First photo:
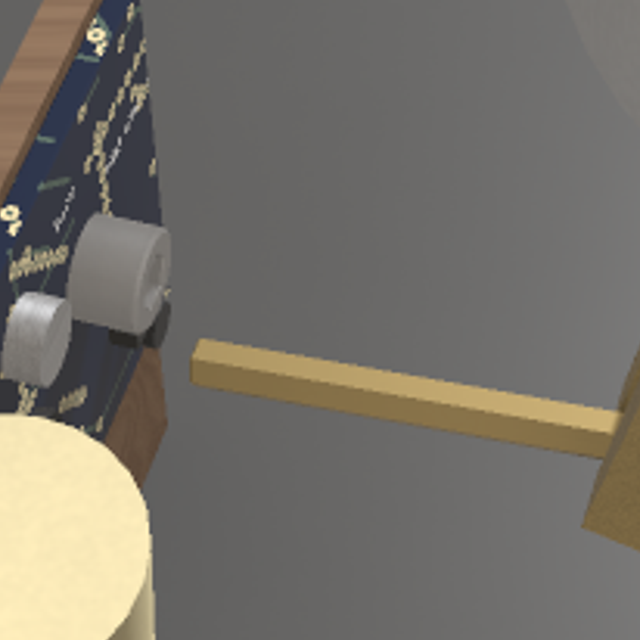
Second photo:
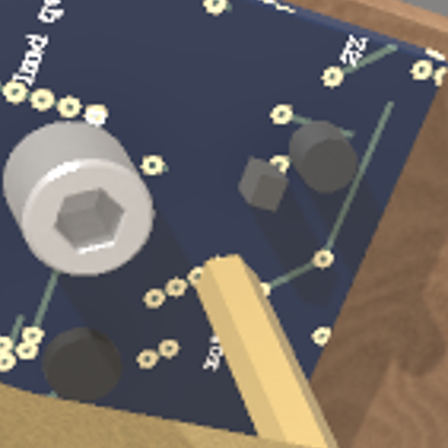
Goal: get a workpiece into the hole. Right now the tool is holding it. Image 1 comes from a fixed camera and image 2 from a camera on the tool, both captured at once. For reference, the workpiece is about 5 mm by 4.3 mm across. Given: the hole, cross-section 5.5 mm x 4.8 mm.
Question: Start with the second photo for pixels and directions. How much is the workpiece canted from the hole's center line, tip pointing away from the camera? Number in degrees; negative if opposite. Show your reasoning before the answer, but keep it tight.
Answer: If it were straight, the workpiece would be seen about 34° from end-on
It's seen about 30° from end-on
Its back end leans 34 - 30 = 4° toward the camera, so its tip points away from the camera
Answer: 4
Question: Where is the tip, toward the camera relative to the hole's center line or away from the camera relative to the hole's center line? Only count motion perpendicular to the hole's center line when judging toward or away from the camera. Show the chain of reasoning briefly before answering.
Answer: The second photo: tip at (225, 279), hole at (90, 220)
The first photo: tip at (196, 362), hole at (154, 281)
Let g be the gap along the axis, d the offset away from the second photo's camera, and s the offset to the right in the second photo
s ≈ 7.0 mm
In the second photo it looks 8.5 mm out along the axis: 0.51 g + 0.86 d - 0.03 s = 8.5
In the first photo it looks 5.7 mm out along the axis: 0.97 g + 0.05 d + 0.25 s = 5.7
Solving: g = 3.7 mm, d = 8.0 mm
Answer: away
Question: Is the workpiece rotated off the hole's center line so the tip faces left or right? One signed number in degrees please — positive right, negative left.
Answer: 4
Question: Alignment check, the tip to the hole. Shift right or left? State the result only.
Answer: left
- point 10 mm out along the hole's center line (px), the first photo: (254, 303)
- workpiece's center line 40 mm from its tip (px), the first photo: (595, 433)
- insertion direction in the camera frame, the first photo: [-0.97, -0.17, 0.20]
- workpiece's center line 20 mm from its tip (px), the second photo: (283, 407)
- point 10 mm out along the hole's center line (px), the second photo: (123, 283)
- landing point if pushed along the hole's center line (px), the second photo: (211, 256)
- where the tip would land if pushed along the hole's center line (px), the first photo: (159, 353)
